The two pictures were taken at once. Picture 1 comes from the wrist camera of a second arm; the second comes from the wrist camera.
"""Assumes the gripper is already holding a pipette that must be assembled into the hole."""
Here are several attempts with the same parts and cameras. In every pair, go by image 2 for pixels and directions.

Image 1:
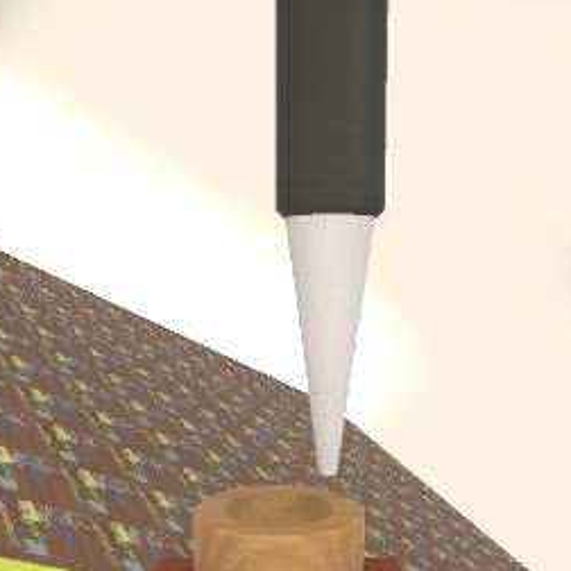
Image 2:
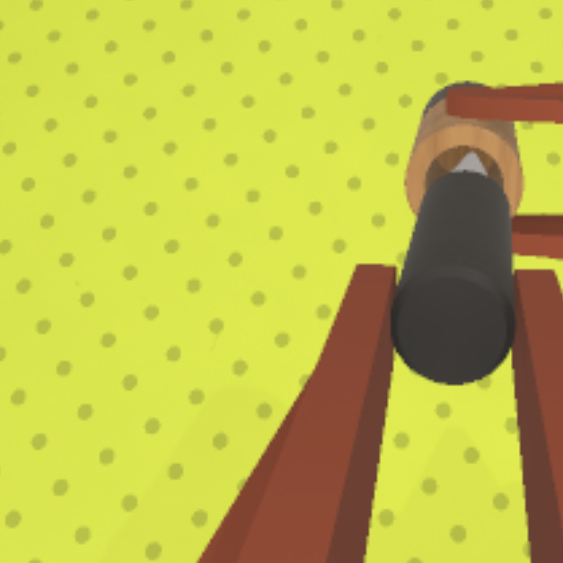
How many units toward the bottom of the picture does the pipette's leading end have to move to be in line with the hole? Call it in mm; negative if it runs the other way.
+6.6
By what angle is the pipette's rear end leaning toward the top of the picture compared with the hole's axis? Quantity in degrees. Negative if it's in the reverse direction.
0.0
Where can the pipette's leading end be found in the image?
[471, 158]
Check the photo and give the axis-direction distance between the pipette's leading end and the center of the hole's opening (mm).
5.2 mm

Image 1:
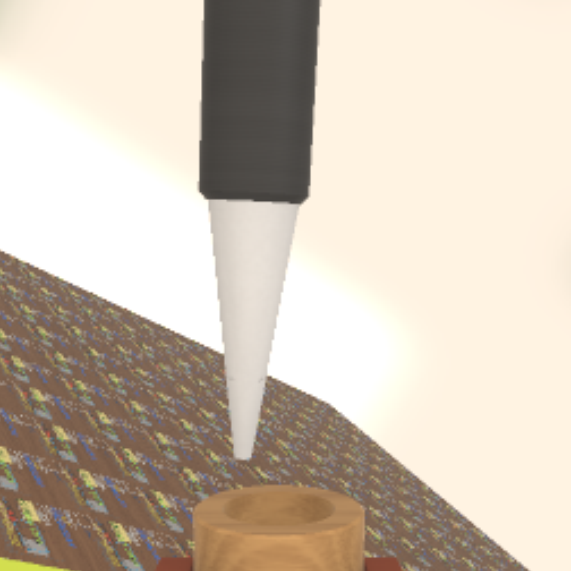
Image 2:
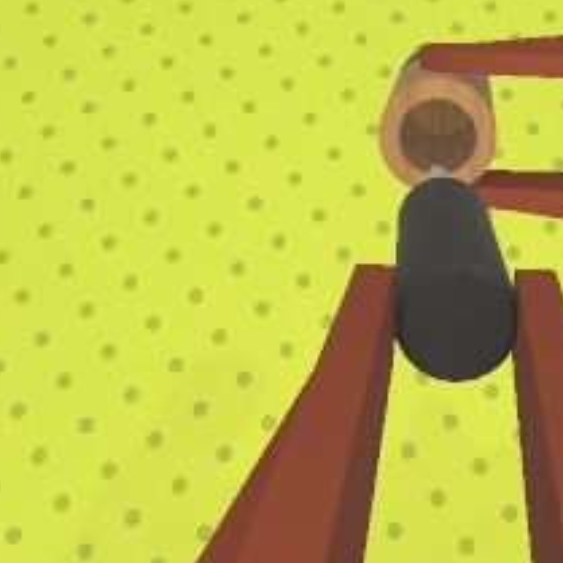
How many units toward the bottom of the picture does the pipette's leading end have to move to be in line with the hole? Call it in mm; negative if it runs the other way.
-4.9
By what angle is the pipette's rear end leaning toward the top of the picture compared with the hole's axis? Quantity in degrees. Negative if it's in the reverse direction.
+2.8
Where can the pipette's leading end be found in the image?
[436, 171]
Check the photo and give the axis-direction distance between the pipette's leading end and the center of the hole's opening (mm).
7.2 mm

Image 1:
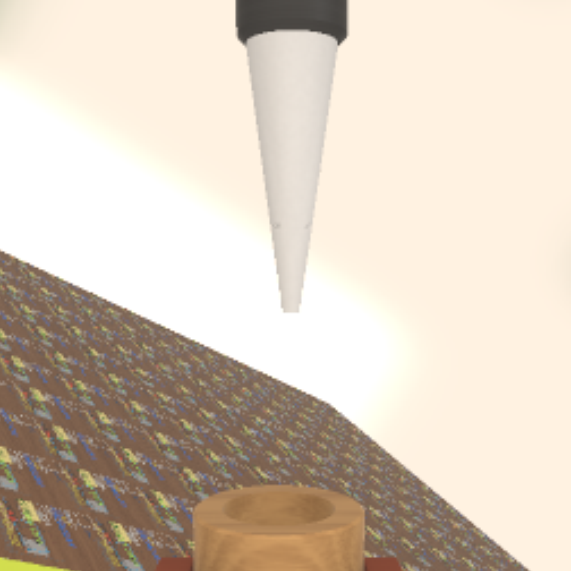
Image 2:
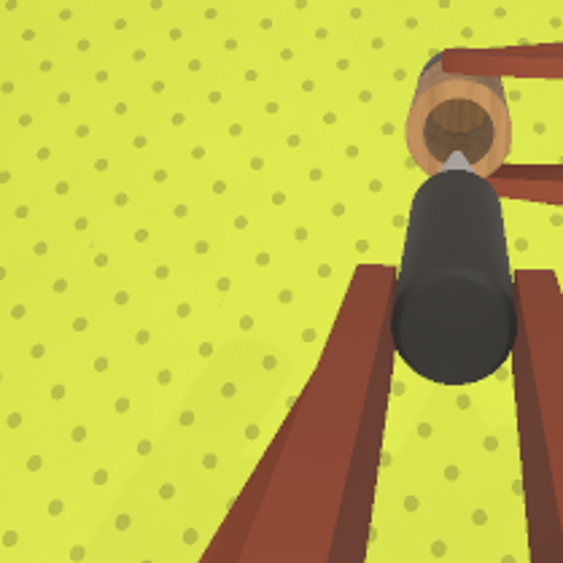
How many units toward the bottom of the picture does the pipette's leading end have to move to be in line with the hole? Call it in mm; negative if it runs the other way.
+1.6
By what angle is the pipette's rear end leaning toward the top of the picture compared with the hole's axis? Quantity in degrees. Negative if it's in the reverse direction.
+0.1
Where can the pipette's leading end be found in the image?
[457, 156]
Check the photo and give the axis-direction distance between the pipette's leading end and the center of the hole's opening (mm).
26.8 mm

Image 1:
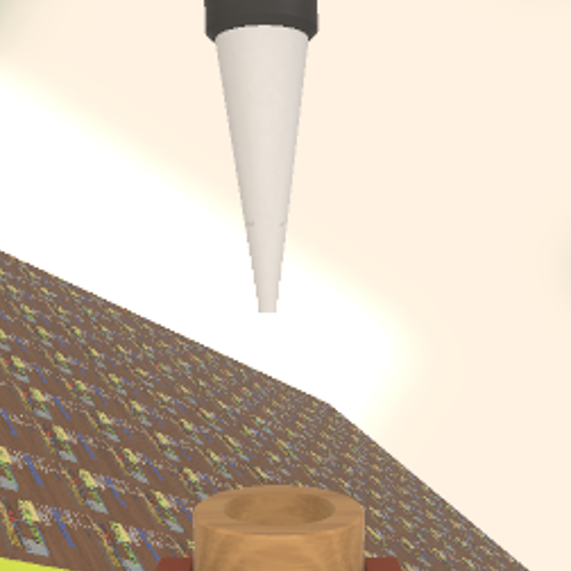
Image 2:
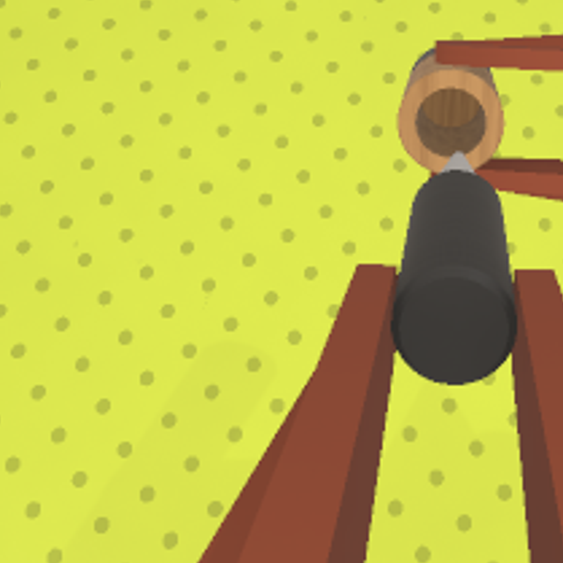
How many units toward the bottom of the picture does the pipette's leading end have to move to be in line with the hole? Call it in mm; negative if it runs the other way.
-1.5
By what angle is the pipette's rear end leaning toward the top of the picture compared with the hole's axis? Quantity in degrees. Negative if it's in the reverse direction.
-1.1
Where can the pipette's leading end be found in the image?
[458, 157]
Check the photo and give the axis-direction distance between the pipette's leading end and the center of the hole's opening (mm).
26.9 mm

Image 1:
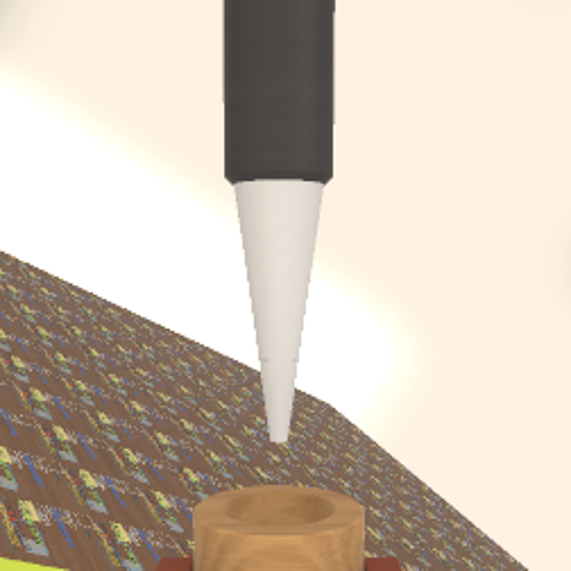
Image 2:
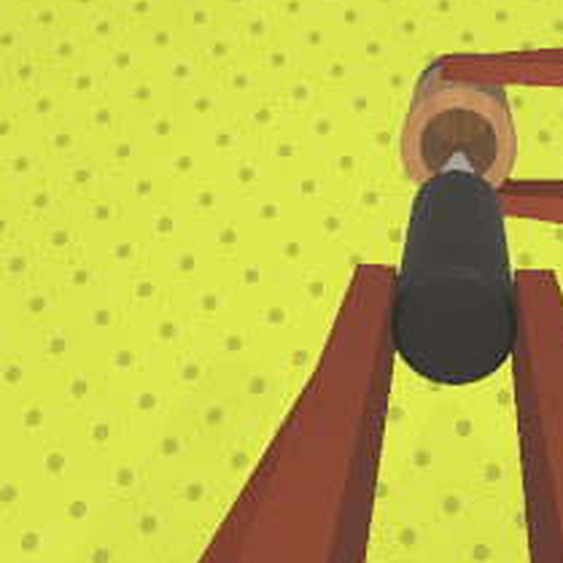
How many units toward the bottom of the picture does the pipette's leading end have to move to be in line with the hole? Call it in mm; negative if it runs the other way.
0.0
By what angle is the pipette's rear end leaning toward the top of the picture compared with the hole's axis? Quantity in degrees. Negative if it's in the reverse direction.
0.0
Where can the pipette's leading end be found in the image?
[458, 157]
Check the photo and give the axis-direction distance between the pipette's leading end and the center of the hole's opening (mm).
9.5 mm

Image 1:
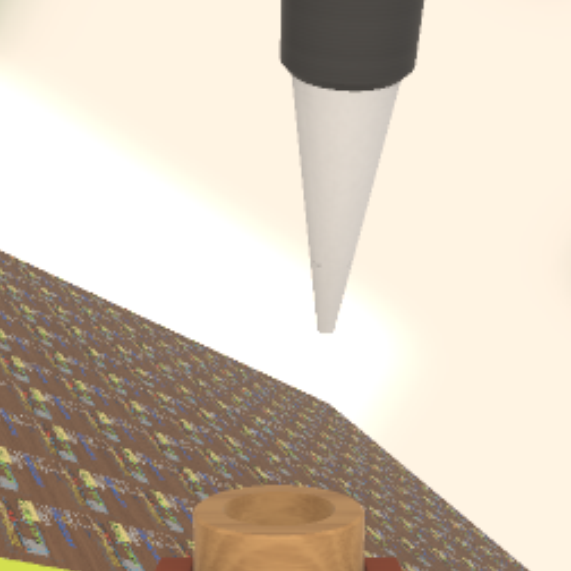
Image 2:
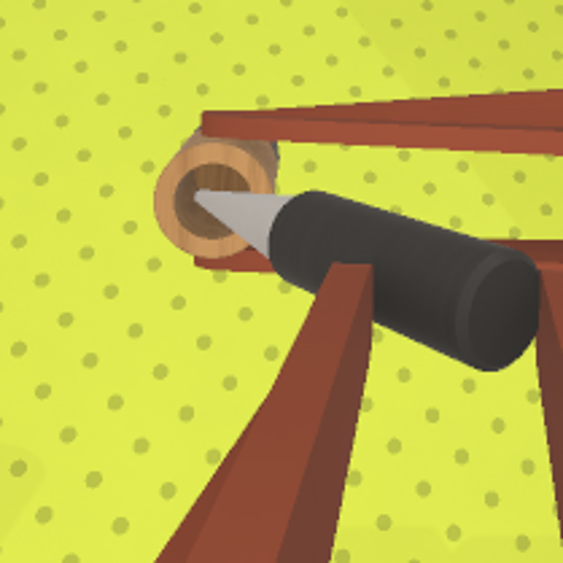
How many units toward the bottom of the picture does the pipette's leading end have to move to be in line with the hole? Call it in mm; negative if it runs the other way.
+6.3
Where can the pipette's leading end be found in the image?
[200, 196]
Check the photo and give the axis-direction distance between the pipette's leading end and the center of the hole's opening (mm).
24.6 mm
